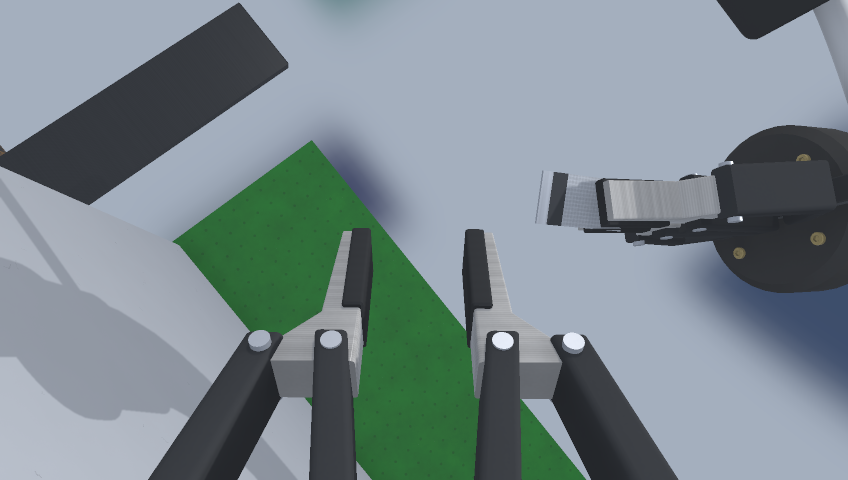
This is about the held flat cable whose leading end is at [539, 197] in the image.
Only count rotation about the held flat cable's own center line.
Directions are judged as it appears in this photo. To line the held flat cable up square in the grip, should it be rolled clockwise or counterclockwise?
counterclockwise
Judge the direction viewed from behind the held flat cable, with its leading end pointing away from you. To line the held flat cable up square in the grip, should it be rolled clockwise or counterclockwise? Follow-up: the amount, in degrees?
18.5° clockwise
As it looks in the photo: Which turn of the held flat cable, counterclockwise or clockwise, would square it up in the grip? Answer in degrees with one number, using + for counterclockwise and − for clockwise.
18.5
